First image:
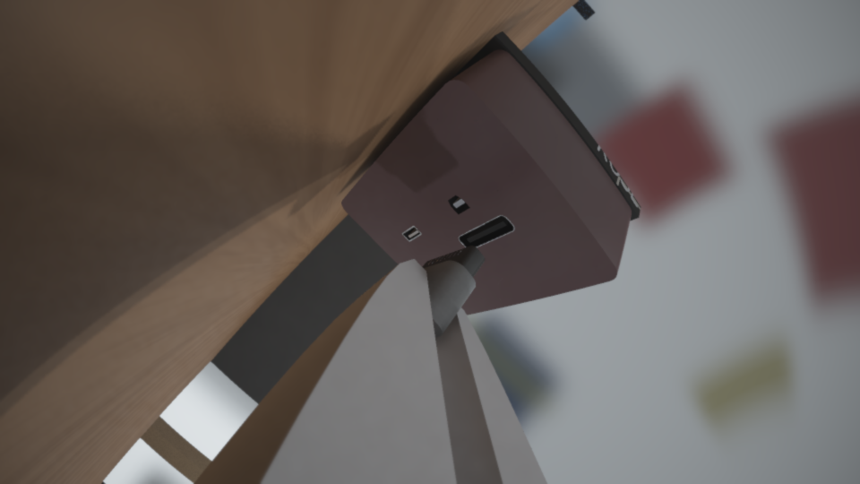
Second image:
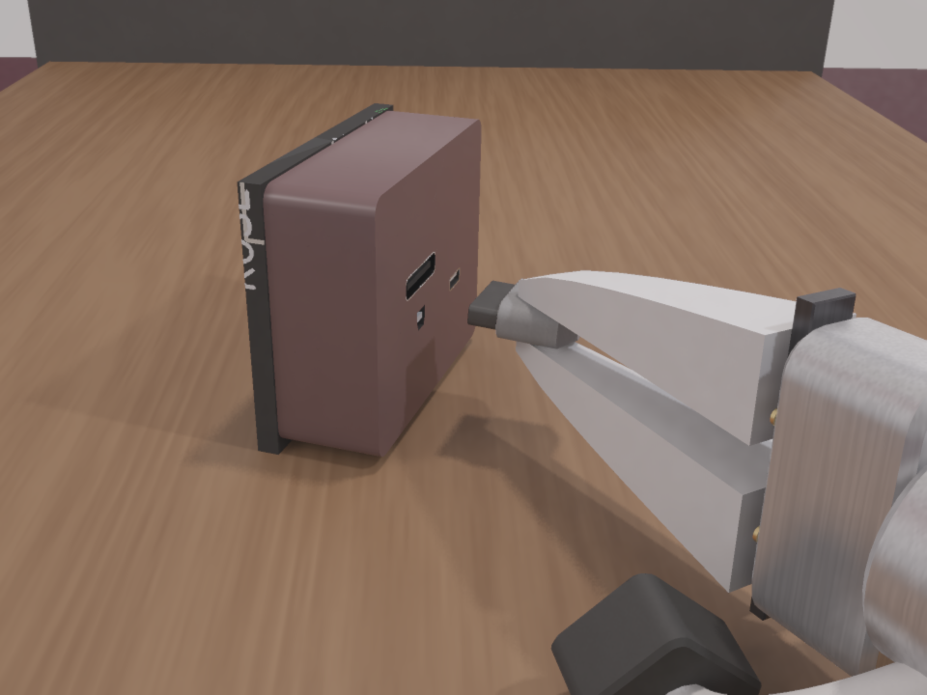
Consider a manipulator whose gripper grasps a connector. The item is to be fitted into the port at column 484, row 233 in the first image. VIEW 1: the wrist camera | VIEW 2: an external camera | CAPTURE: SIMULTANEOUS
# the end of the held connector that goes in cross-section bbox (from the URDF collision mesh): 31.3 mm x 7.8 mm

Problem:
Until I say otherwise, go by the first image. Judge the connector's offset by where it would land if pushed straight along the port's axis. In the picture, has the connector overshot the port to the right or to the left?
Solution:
It has overshot to the left.
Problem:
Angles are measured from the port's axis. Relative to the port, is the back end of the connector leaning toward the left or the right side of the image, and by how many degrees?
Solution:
Toward the left side, 2 degrees
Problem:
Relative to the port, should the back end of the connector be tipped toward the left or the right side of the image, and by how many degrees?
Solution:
Toward the right side, 2 degrees
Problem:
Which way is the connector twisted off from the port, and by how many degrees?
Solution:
Clockwise, 4°
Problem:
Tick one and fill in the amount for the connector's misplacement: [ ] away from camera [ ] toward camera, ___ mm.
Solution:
Toward camera, 5 mm
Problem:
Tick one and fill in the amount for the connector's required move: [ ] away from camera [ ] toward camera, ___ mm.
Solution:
Away from camera, 5 mm
